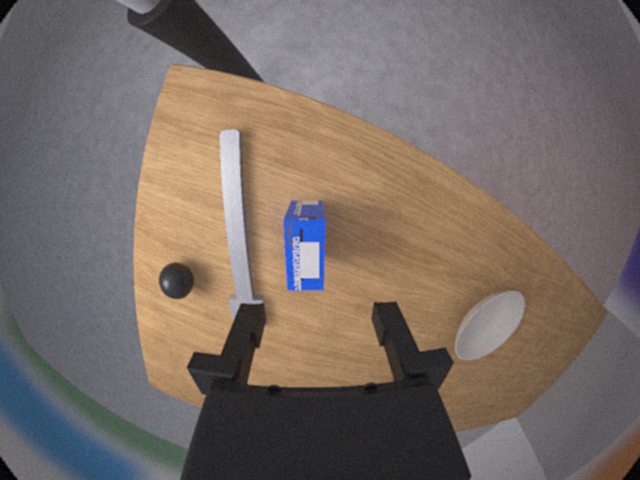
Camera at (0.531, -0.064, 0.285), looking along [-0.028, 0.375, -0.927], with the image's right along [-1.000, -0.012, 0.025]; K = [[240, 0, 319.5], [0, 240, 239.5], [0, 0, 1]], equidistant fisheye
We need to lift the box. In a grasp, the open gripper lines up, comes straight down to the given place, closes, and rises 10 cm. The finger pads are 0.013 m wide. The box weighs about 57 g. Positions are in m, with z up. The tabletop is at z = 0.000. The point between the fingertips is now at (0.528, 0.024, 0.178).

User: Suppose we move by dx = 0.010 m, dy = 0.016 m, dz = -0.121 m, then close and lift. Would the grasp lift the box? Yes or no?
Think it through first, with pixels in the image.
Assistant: Open fingertips: (277, 250) and (336, 249)
Their height above the table: 0.056 m
Way in: clear.
The fingers overlap it by 0.023 m from their tips.
Width at the pads: 0.037 m
Once gripped, the pads press on it head-on.
Weight: about 57 g
Center of mass: (306, 241), 0.002 m horizontally from the middle of where it's gripped
The pads can hold that.
Answer: Yes

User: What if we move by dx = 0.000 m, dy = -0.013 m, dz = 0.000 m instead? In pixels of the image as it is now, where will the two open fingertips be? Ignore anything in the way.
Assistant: (262, 293) and (374, 292)

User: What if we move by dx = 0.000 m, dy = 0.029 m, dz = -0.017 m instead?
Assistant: (273, 327) and (361, 326)

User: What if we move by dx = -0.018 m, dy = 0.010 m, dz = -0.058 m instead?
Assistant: (301, 276) and (377, 275)

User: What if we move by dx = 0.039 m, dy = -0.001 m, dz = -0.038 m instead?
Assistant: (222, 275) and (305, 276)
